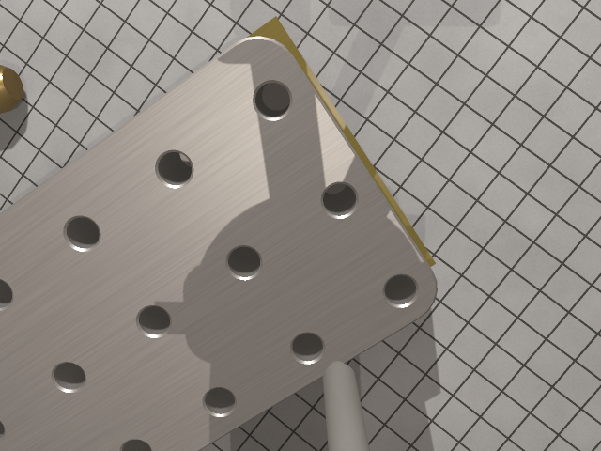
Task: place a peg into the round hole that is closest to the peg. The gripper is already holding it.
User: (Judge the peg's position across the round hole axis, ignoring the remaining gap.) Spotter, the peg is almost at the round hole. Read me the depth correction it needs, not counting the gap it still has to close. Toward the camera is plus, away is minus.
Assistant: -3.2 mm
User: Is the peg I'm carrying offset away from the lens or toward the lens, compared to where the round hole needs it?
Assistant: It's offset toward the lens.
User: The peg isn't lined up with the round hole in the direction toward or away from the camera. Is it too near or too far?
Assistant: Too near
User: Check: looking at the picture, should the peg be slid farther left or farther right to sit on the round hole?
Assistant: Farther left
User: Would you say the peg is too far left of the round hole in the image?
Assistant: No
